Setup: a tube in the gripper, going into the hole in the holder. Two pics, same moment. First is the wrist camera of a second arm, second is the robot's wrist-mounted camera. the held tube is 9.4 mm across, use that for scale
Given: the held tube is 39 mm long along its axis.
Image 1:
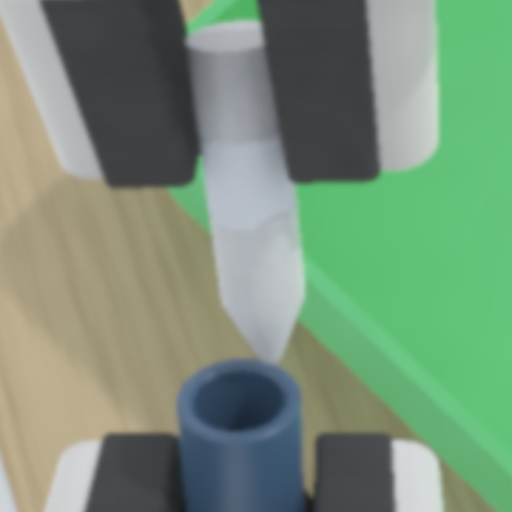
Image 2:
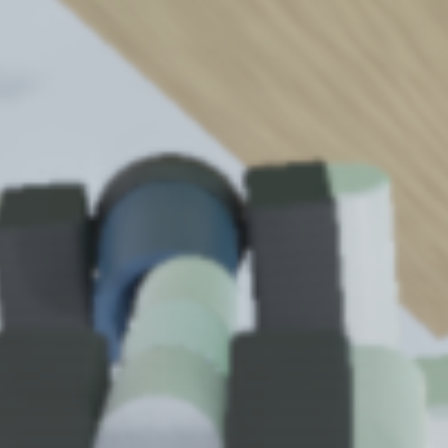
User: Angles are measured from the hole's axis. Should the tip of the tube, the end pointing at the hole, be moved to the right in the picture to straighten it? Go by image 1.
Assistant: No

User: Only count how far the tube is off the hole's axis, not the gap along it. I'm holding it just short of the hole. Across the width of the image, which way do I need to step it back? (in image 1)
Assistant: To the left.

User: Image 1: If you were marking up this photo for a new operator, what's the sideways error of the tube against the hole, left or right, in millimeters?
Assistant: Right, 4 mm

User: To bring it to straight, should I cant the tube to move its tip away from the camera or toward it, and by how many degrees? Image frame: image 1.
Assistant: Tip away from the camera, 6°

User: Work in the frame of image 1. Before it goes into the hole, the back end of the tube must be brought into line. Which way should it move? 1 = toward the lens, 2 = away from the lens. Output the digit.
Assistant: 1

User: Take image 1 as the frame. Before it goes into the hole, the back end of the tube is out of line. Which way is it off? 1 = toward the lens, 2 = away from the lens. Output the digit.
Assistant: 2

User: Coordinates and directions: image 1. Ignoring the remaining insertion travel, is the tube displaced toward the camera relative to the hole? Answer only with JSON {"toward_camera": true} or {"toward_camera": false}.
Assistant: {"toward_camera": false}

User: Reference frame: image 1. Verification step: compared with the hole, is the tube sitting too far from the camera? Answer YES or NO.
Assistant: YES

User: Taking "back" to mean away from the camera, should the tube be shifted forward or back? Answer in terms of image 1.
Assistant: forward
